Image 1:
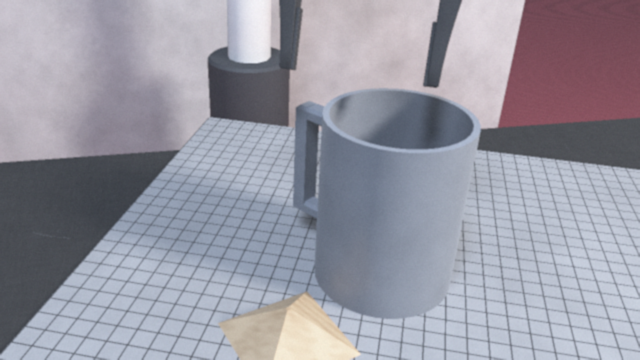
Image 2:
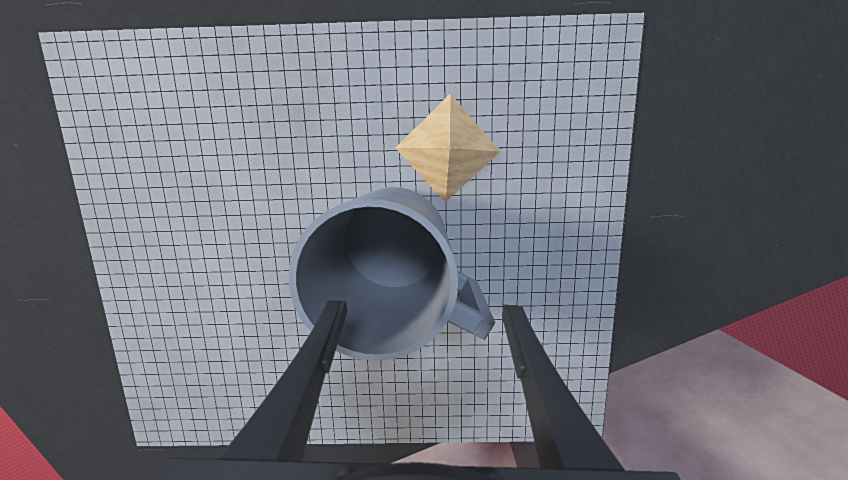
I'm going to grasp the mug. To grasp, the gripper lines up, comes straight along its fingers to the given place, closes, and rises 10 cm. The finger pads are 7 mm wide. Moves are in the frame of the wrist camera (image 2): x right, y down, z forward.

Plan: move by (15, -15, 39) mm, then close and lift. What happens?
It's held firmly, and lifts cleanly.

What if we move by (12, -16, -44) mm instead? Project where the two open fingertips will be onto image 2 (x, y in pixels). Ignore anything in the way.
(352, 282) and (572, 288)

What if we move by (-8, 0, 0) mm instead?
(328, 305) and (483, 309)

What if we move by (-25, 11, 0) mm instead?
(290, 330) and (445, 334)
